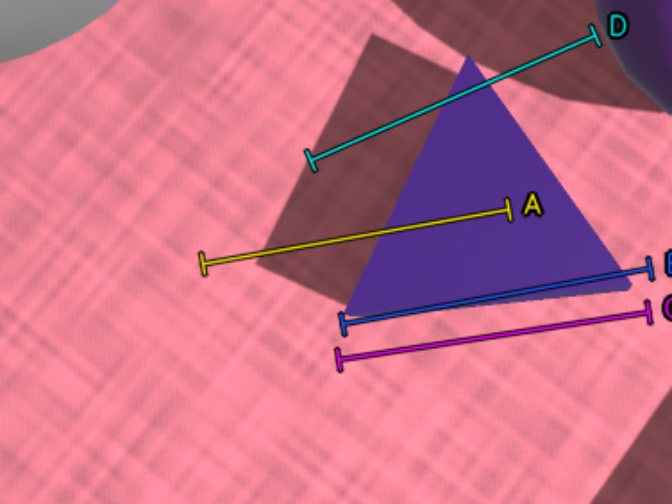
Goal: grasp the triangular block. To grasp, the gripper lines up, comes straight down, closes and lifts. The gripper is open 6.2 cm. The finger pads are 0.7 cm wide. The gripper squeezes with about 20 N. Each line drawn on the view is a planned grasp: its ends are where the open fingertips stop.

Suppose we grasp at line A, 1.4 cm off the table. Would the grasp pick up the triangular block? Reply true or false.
false
